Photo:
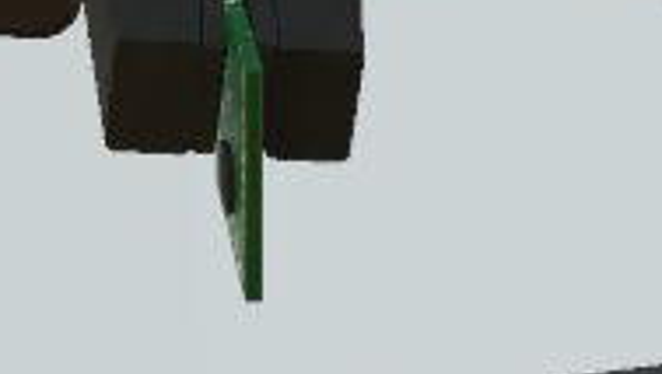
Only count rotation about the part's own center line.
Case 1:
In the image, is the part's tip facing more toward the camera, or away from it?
Toward
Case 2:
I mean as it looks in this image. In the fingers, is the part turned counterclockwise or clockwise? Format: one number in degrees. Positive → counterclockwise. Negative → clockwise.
4
